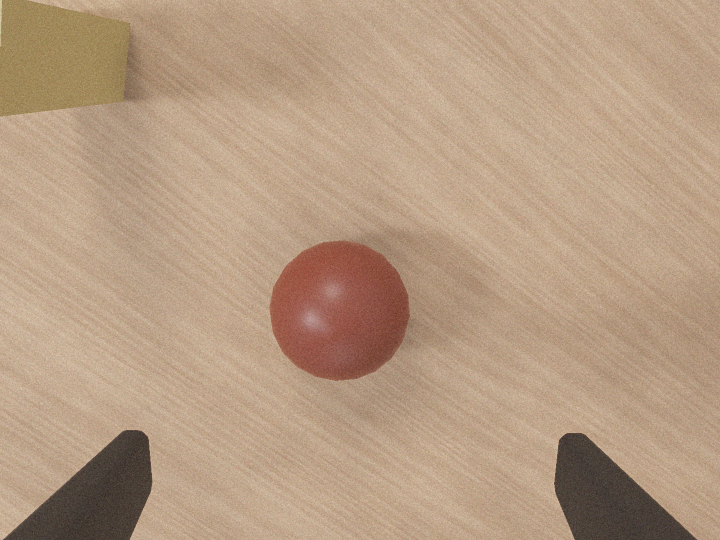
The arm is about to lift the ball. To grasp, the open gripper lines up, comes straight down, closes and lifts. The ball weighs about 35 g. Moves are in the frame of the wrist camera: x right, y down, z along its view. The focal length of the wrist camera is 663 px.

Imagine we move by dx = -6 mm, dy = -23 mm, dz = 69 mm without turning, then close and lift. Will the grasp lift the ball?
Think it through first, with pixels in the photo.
Open fingertips: (196, 335) and (479, 338)
Their height above the table: 29 mm
Way in: clear.
The fingers overlap it by 19 mm from their tips.
Width at the pads: 45 mm
Once gripped, the pads press on it about 15° from head-on.
Weight: about 35 g
Center of mass: (339, 310), 8 mm horizontally from the middle of where it's gripped
The pads can hold that.
Answer: Yes

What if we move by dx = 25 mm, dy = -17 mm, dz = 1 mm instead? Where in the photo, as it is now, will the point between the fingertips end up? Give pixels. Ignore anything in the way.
(457, 389)

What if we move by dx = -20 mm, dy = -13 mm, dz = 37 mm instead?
(286, 379)

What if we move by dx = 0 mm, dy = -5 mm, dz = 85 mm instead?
(356, 379)
